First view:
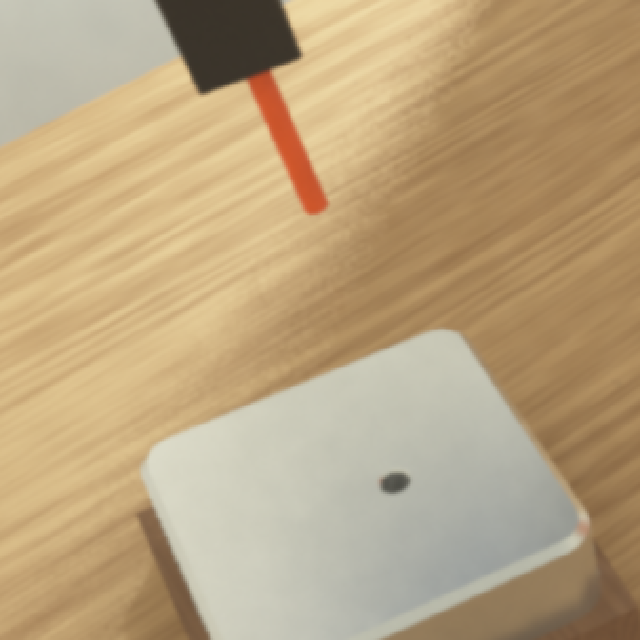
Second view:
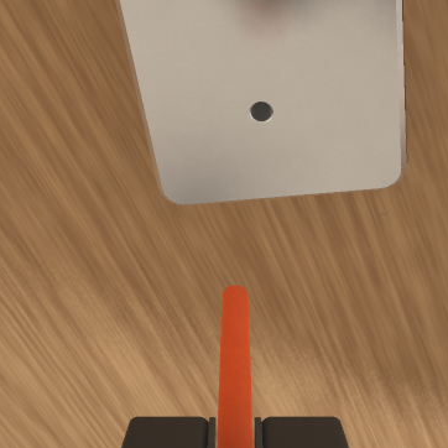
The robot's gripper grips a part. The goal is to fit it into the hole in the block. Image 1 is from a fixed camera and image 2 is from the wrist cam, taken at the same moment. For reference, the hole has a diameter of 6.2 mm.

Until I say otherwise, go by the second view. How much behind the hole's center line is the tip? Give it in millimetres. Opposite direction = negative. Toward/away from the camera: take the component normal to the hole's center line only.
0
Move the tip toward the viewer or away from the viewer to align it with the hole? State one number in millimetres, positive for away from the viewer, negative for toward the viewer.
0
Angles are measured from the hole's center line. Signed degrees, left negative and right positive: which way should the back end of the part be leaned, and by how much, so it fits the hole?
-3°
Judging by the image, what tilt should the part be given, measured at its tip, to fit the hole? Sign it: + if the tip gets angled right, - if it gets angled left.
3°
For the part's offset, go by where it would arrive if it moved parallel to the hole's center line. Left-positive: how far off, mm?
2 mm
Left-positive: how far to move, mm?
-2 mm
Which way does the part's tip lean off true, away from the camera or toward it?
Away
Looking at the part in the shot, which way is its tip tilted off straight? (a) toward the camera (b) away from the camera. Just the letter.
b
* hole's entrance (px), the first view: [394, 481]
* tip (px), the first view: [317, 208]
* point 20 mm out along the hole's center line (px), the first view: [376, 413]
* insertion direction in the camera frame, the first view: [0.07, 0.76, 0.65]
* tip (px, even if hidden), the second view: [235, 294]
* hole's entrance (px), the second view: [261, 112]
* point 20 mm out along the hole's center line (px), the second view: [259, 145]
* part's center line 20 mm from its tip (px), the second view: [235, 377]
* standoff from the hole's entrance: 76 mm
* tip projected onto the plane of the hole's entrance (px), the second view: [252, 110]
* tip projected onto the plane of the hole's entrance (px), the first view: [395, 490]
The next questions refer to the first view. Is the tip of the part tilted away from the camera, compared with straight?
No
